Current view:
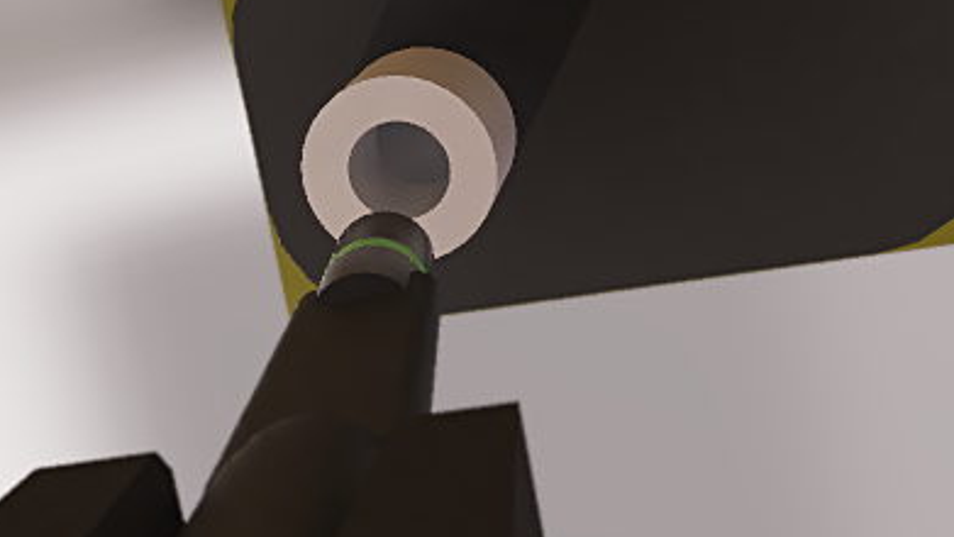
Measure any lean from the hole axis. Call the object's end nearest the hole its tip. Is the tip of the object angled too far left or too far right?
Too far left
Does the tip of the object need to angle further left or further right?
Further right
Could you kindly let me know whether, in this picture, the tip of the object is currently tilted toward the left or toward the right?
The tip is tilted toward the left.
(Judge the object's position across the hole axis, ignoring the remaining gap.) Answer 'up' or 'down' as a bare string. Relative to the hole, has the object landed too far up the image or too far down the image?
down
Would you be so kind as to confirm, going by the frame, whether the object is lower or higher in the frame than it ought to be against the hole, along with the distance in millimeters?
Lower, 4 mm
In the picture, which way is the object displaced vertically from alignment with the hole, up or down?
Down
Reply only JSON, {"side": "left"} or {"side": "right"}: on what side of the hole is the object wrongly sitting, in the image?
{"side": "right"}
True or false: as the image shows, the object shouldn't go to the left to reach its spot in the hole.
False
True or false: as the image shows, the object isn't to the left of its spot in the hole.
True
